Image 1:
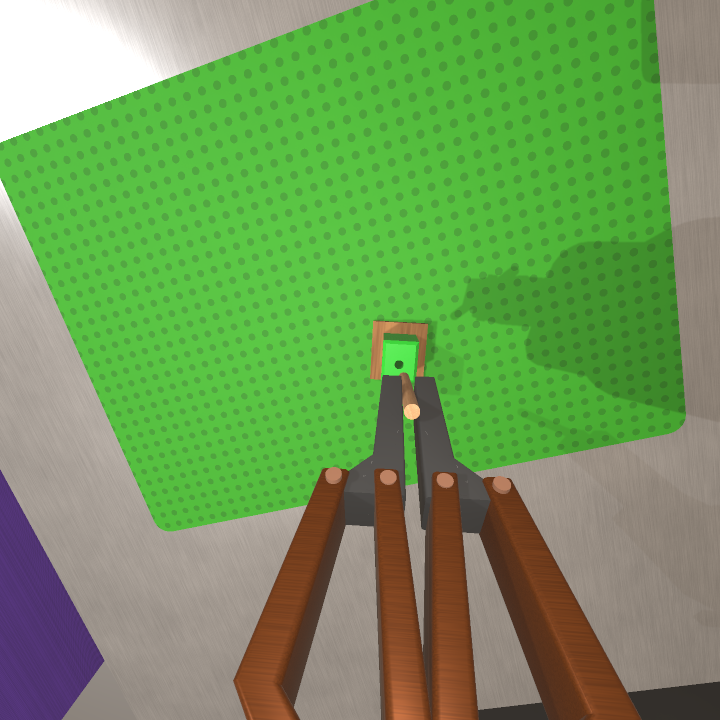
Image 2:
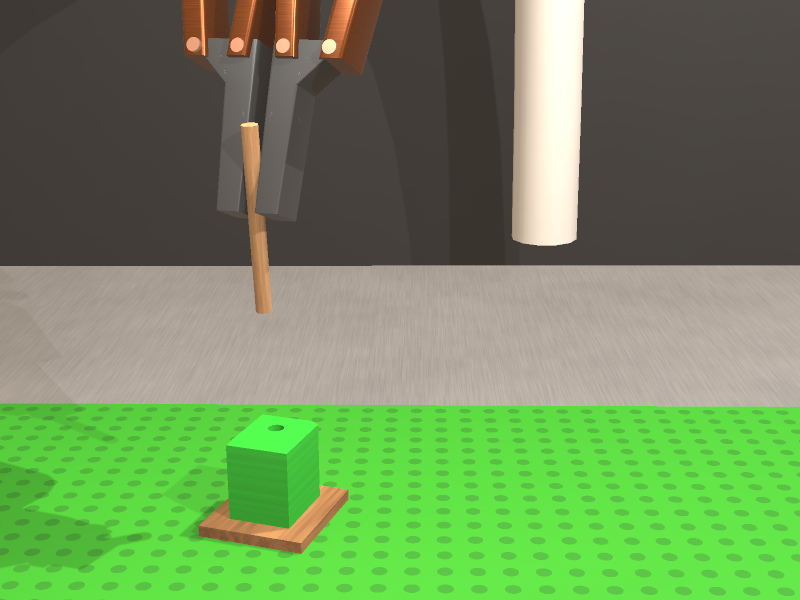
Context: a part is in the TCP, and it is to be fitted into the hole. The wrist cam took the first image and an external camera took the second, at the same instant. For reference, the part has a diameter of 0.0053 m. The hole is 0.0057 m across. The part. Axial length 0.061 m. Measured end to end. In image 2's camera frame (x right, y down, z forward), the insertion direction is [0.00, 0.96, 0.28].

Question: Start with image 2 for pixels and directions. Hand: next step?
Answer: Swing the part's rear end 2° to the right and 5° away from the viewer, pivoting on its leading end. Shift the part 0.0024 m to the right and 0.0037 m away from the viewer. Then slide it straight in.
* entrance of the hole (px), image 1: [399, 364]
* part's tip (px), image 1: [403, 377]
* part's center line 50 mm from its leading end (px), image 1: [409, 403]
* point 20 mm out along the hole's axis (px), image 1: [400, 373]
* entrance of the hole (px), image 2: [275, 427]
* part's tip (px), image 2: [264, 310]
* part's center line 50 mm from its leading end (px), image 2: [252, 160]
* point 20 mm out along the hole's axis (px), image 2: [273, 372]
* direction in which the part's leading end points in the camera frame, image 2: [0.03, 0.93, 0.38]
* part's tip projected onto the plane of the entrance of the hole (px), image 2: [268, 432]
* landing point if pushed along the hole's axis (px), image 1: [400, 357]
